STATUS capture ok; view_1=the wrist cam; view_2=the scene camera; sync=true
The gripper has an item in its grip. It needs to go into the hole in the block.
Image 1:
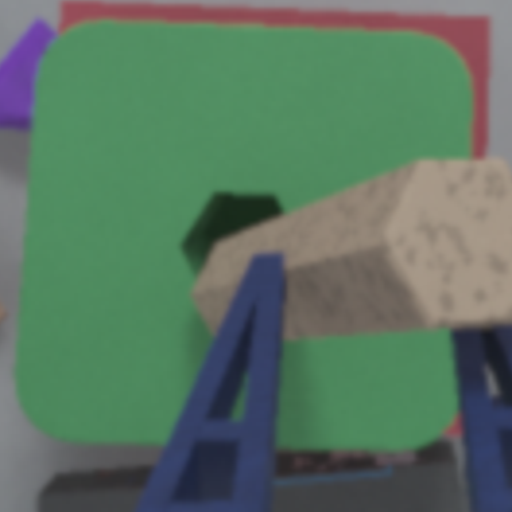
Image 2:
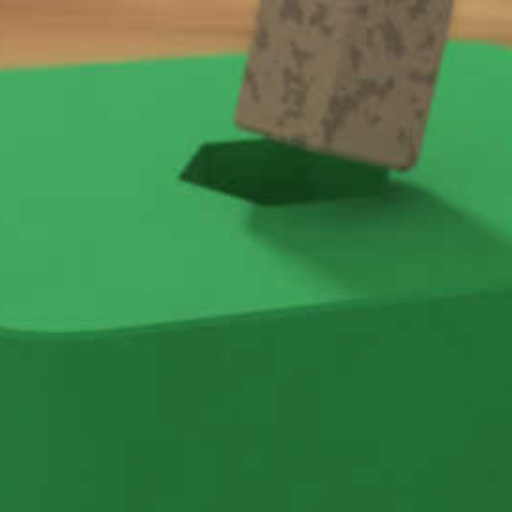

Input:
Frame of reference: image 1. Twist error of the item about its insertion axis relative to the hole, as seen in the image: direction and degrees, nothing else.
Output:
counterclockwise 4°

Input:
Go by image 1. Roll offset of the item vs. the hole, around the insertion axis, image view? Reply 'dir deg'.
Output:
ccw 4

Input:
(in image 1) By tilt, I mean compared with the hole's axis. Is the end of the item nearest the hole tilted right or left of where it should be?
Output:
left

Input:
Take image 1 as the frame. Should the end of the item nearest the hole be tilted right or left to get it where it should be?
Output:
right

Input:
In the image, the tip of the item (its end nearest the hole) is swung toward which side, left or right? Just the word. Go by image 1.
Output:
left

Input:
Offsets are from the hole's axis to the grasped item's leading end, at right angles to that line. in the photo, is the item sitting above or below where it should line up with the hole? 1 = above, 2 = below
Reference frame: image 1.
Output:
2

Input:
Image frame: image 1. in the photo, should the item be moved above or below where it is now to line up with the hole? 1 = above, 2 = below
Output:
1

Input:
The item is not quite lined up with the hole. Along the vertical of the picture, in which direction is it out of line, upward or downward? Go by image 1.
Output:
Downward

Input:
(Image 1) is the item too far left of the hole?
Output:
no

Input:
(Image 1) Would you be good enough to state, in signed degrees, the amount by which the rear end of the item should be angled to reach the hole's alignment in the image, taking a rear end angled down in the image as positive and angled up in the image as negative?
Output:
+10°

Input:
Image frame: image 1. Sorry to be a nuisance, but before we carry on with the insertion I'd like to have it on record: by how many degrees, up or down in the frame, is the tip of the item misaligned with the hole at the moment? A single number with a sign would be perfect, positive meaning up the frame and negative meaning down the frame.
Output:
-10°

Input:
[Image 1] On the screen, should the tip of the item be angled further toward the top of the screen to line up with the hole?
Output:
Yes
